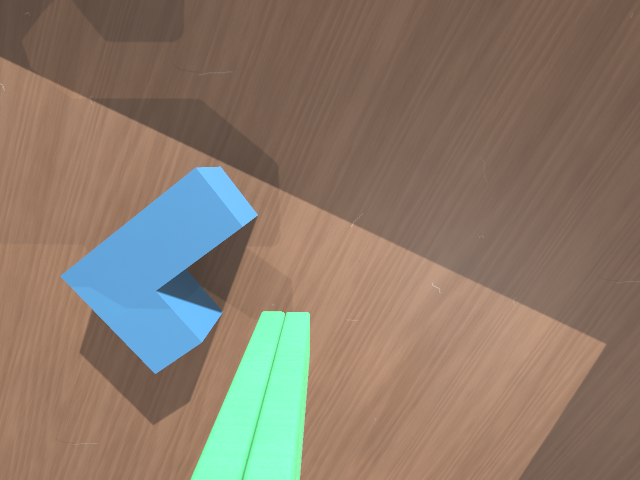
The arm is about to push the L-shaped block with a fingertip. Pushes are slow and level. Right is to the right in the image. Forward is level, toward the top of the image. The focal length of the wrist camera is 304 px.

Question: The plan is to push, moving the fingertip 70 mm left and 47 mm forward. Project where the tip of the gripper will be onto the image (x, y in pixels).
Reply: (113, 229)

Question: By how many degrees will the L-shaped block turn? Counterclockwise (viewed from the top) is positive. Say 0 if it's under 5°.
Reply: 40
